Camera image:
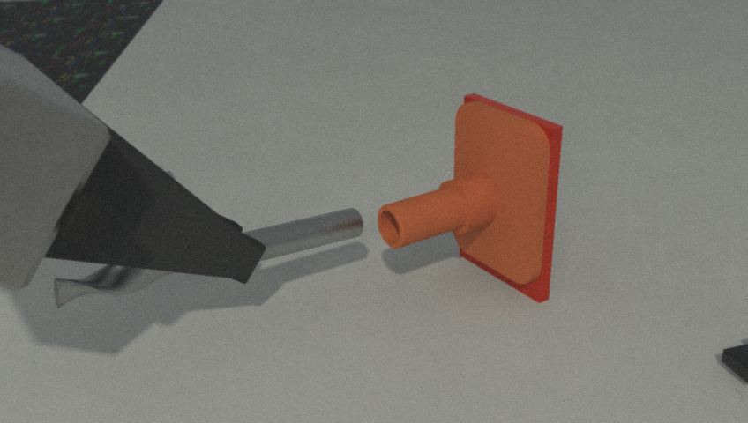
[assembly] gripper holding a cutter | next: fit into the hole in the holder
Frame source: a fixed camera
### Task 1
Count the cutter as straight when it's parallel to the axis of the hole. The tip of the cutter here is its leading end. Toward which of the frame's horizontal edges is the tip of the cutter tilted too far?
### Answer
Toward the bottom edge
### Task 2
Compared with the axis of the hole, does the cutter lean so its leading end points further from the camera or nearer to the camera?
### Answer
Further
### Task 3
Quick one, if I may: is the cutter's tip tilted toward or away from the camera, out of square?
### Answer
Away
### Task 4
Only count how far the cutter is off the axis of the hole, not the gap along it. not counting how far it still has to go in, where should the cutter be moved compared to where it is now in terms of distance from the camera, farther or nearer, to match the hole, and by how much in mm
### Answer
nearer, 19 mm
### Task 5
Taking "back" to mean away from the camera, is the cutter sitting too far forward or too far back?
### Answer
too far back
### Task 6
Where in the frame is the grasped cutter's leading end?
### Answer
(356, 221)
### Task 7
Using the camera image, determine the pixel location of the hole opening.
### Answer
(389, 227)
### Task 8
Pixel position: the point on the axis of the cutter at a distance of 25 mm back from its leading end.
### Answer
(294, 236)
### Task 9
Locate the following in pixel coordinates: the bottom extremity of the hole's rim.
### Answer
(394, 243)
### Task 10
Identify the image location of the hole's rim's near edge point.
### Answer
(397, 224)
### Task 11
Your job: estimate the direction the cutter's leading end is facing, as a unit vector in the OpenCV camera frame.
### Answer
[0.81, -0.19, 0.55]
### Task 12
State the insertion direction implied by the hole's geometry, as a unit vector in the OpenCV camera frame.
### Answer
[0.83, -0.24, 0.50]
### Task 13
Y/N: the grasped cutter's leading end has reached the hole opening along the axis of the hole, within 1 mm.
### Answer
Yes
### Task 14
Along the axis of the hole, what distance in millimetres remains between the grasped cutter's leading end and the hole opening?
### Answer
0 mm
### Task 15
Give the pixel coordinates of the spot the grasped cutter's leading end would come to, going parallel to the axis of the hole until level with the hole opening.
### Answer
(357, 221)
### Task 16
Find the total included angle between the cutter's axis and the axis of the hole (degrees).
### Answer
4.1
